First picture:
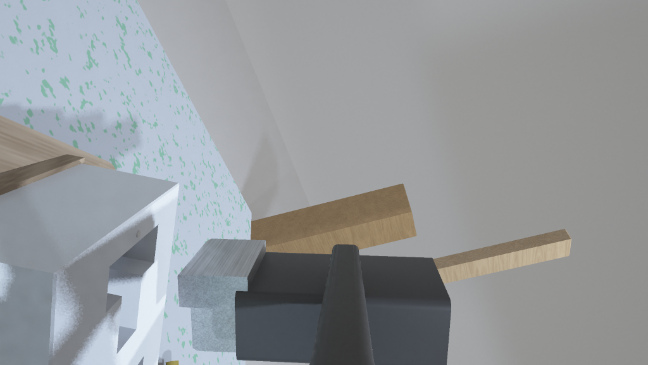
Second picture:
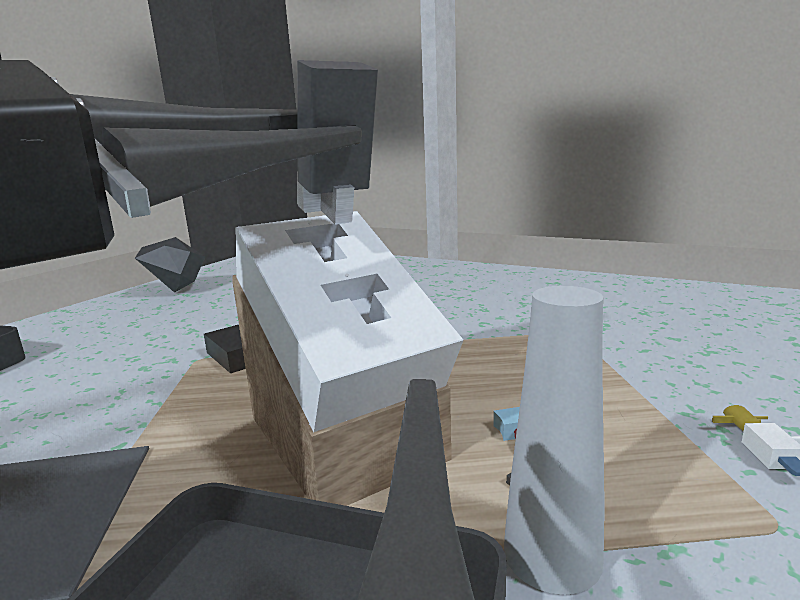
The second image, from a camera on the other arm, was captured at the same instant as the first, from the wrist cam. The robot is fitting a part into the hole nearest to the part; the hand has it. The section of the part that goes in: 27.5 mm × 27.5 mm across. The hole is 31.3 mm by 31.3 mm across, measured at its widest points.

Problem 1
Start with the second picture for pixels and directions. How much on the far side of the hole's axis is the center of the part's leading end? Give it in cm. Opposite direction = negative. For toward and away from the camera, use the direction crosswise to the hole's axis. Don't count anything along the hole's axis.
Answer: +0.2
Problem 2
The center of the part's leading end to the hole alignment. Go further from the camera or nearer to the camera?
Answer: Nearer
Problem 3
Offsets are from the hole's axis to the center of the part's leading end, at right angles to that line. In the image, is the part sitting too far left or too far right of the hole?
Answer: Right
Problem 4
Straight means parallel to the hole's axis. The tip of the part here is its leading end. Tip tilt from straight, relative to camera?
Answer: 9° toward the camera.
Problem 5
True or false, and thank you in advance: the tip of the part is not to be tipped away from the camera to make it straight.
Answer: False
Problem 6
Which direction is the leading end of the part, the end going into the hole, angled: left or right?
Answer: right
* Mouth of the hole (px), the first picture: (131, 293)
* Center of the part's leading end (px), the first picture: (195, 299)
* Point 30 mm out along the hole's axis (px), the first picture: (234, 314)
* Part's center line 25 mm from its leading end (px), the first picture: (280, 302)
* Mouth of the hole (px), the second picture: (323, 242)
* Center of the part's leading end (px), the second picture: (332, 213)
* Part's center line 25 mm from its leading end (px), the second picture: (334, 165)
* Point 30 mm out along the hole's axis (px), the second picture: (329, 192)
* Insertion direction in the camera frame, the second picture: [-0.19, 0.74, 0.64]
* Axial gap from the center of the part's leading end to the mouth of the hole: 1.7 cm
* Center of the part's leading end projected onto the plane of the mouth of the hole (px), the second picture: (328, 241)
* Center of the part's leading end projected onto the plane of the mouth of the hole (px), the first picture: (136, 287)
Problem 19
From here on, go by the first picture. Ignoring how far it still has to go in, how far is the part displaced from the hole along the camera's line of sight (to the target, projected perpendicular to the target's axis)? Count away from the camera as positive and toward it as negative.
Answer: +2 mm
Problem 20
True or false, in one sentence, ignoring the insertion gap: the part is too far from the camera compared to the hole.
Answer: True, it is too far from the camera.
